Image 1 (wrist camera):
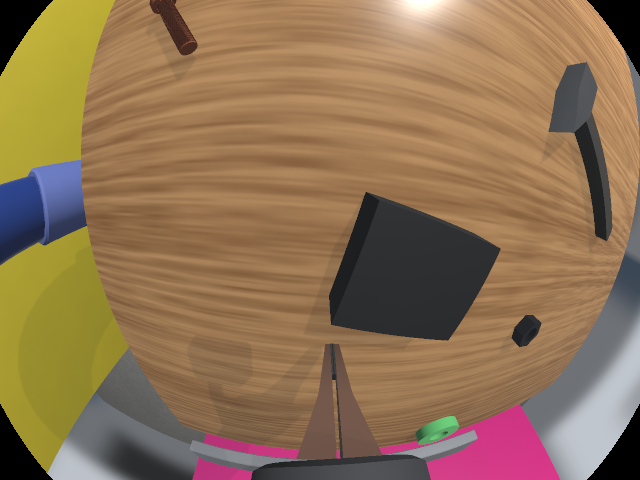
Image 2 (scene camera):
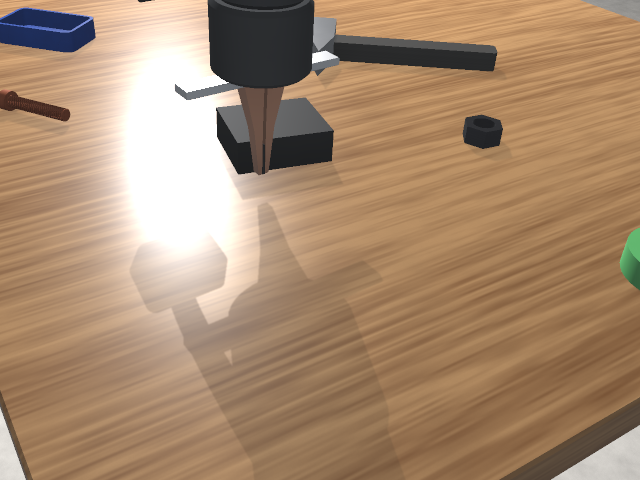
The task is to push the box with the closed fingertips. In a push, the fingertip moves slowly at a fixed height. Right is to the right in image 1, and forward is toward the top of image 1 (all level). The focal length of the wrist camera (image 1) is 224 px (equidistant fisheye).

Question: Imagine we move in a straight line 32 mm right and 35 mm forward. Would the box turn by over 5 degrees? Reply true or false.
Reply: false
